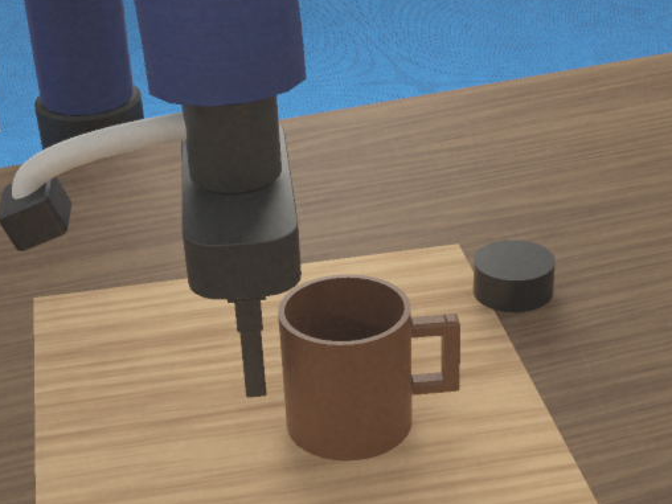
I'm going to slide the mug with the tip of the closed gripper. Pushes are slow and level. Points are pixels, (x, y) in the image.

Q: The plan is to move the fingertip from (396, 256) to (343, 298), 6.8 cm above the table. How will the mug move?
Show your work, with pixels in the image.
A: In the image, it goes mostly left.
The center of mass is at (357, 374). Projected to the push's height, it's at (355, 322).
The push's line passes above the center of mass.
Pushing left, above the center of mass, turns it counterclockwise.
Answer: It slides, and turns counterclockwise by about 20° (seen from above).
